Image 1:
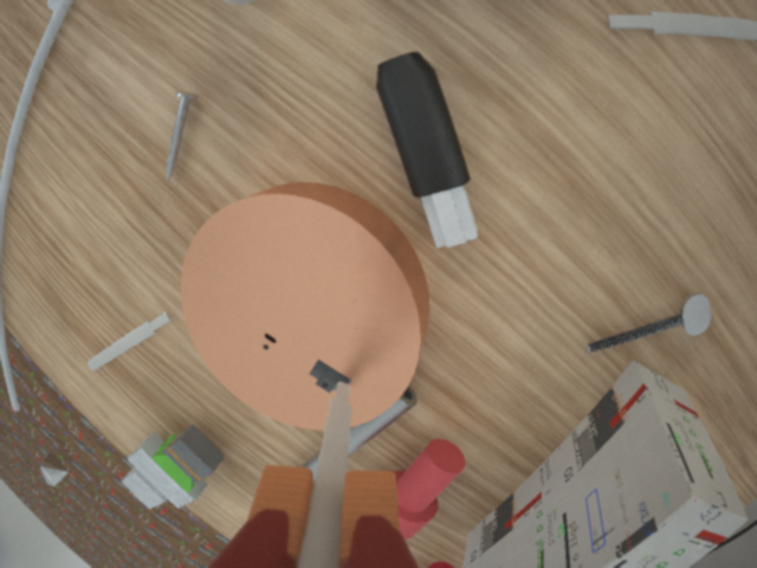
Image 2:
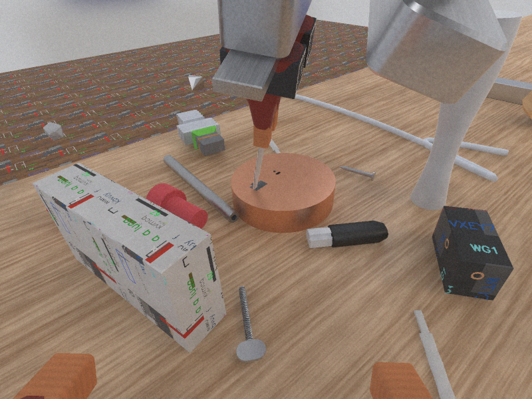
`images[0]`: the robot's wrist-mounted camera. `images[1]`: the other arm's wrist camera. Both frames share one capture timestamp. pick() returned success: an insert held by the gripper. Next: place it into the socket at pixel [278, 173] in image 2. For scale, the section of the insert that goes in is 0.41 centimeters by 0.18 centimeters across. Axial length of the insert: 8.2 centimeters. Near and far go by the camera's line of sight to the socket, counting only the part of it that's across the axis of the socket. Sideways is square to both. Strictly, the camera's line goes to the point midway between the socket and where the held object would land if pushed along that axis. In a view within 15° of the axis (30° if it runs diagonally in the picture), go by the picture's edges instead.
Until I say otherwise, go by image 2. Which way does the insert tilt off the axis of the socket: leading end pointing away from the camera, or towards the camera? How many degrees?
Away, 18°

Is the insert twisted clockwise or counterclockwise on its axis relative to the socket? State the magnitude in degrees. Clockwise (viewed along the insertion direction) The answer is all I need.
Counterclockwise, 7°

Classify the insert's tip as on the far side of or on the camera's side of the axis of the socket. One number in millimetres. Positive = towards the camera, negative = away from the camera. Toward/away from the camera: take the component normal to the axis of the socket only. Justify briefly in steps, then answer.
Image 2: leading end at (254, 187), socket at (278, 173)
Image 1: leading end at (343, 385), socket at (270, 338)
Let g be the gap along the axis, d the offset away from image 2's camera, and s the offset to the right in image 2
s ≈ -18.2 mm
In image 2 it looks -10.3 mm out along the axis: 0.85 g + 0.53 d + 0.02 s = -10.3
In image 1 it looks 26.1 mm across the axis (right is positive): -0.55 d - 0.83 s = 26.1
Solving: g = 0.8 mm, d = -20.0 mm
Answer: 20.0

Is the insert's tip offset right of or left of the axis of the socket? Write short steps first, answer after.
Leading end at (254, 187), socket at (278, 173)
Gap along the axis ≈ 0.9 mm
Pushed straight in, it lands at (254, 188)
Its miss has a component of 23.9 px left
Scale that way ≈ 1.31 px/mm
Offset = 23.9 / 1.31 = 18.2 mm
Answer: Left

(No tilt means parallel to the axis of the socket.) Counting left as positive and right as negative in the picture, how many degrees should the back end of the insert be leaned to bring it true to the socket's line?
9°

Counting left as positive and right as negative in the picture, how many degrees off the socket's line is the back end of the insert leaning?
-9°

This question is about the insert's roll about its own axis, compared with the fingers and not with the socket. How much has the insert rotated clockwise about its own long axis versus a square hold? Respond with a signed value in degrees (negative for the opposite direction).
22
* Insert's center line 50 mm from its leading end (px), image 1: (330, 479)
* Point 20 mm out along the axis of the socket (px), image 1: (238, 372)
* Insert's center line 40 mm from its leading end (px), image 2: (261, 149)
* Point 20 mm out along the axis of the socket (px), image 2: (277, 150)
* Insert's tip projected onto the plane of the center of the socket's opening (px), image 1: (344, 384)

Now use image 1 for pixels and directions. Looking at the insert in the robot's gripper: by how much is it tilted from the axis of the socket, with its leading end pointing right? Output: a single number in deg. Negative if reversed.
-5

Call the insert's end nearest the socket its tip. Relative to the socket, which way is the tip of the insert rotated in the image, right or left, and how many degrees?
Left, 5 degrees

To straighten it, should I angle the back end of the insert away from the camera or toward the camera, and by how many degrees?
Away from the camera, 19 degrees

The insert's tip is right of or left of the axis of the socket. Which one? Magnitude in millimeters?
Right, 26.8 mm
